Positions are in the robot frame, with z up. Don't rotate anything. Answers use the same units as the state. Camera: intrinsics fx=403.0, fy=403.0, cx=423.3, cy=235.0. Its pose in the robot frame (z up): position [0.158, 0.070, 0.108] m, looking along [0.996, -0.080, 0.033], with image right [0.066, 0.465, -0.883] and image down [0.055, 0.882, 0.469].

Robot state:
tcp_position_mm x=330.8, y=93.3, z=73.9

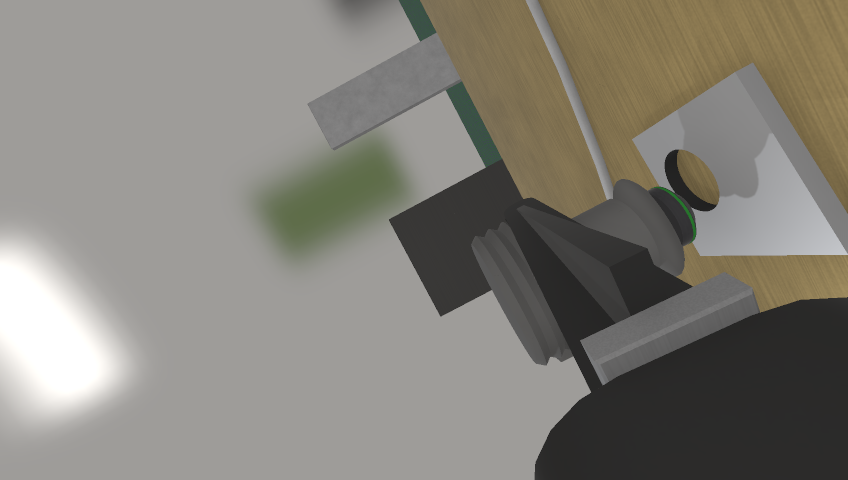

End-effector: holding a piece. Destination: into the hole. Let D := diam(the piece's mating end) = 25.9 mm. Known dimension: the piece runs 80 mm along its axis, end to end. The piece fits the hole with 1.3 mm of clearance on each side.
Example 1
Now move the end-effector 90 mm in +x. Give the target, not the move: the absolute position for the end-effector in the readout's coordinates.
x=420.8, y=93.3, z=73.9
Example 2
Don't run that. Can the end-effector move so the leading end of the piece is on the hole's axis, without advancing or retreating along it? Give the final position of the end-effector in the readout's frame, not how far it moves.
x=333.7, y=85.0, z=73.9
